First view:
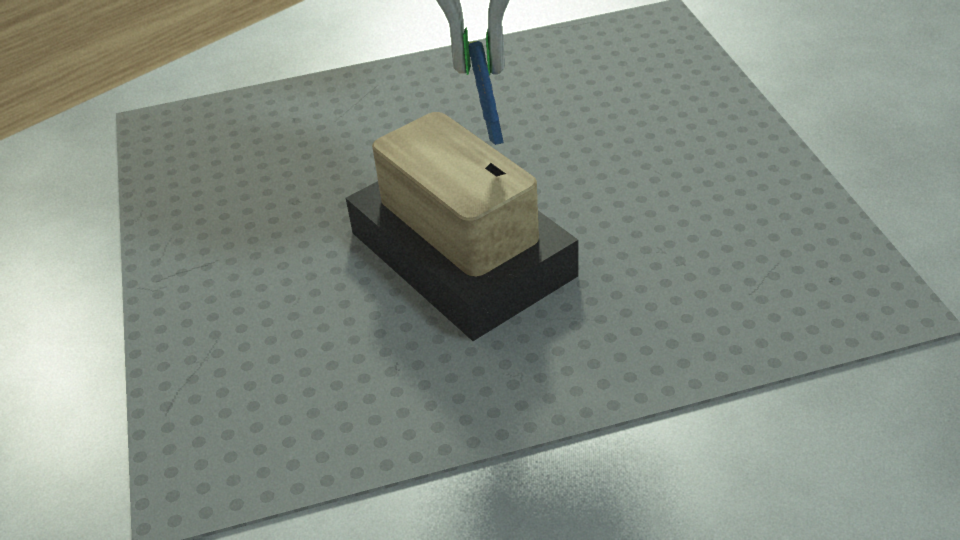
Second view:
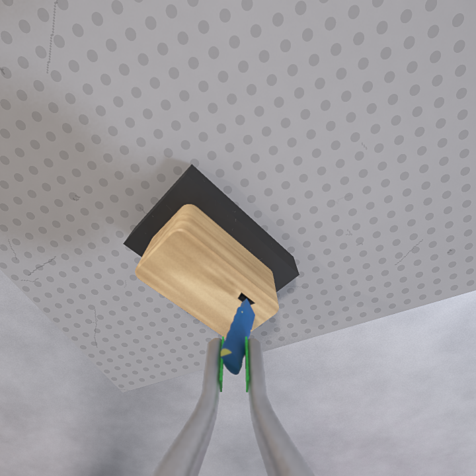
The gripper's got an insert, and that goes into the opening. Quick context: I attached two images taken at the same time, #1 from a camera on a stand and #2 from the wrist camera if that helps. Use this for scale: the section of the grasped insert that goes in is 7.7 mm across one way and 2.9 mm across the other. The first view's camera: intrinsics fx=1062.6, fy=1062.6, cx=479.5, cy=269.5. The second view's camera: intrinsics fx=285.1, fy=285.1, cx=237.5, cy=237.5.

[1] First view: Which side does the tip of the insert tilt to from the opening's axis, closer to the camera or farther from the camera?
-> Closer
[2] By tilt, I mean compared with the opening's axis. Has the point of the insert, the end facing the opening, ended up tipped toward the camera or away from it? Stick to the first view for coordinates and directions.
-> Toward the camera
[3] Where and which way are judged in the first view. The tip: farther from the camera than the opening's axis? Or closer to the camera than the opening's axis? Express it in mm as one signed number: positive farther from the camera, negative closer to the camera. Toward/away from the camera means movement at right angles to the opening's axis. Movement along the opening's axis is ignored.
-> 4
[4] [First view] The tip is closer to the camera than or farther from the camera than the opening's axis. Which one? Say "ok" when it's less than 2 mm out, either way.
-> Farther
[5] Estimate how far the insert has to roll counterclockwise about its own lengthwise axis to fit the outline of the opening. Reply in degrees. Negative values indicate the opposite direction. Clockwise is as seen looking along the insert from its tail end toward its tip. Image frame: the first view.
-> 17
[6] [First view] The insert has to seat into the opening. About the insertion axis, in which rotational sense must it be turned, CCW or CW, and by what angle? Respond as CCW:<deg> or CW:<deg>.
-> CCW:17
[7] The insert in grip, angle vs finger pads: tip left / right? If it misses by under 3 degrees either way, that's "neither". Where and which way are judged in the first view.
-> Right
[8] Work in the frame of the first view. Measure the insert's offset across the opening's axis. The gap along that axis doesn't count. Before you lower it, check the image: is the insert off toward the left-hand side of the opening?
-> No
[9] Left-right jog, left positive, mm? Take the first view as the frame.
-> 1 mm
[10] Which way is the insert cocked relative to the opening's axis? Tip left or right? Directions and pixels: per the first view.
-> Right
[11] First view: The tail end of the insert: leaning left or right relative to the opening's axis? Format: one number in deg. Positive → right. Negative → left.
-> -8
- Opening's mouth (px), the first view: [494, 170]
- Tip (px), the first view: [496, 141]
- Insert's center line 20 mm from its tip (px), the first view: [484, 85]
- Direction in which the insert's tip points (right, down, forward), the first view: [0.21, 0.88, 0.43]
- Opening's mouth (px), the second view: [245, 300]
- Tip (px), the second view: [247, 307]
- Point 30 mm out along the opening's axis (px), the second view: [247, 358]
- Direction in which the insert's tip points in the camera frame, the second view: [0.18, -0.22, 0.96]
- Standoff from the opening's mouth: 9 mm
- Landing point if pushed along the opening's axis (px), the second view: [247, 292]
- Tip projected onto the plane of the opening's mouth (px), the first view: [497, 163]
